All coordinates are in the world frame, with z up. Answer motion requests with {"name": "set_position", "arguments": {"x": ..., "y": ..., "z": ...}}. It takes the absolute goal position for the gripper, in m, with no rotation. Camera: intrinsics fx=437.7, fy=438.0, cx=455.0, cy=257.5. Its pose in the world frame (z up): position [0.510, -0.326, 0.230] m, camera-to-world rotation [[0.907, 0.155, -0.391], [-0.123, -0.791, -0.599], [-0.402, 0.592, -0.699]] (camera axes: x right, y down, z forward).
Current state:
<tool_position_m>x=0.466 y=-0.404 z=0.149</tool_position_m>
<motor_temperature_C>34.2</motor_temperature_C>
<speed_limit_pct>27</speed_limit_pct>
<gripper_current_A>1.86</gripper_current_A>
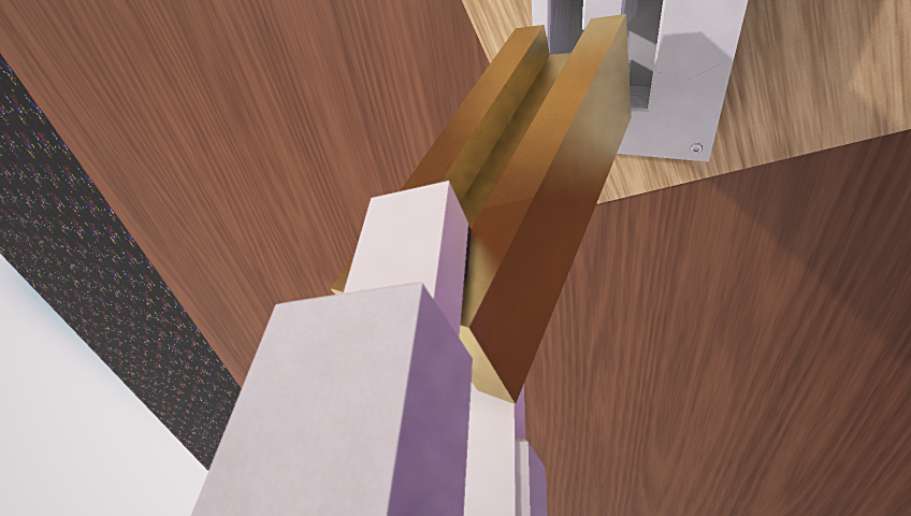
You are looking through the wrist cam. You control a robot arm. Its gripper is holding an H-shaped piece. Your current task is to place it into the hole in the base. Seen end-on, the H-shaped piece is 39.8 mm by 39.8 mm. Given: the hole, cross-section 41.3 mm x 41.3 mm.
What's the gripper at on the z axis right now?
0.149

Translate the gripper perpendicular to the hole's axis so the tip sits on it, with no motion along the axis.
{"name": "set_position", "arguments": {"x": 0.471, "y": -0.401, "z": 0.149}}
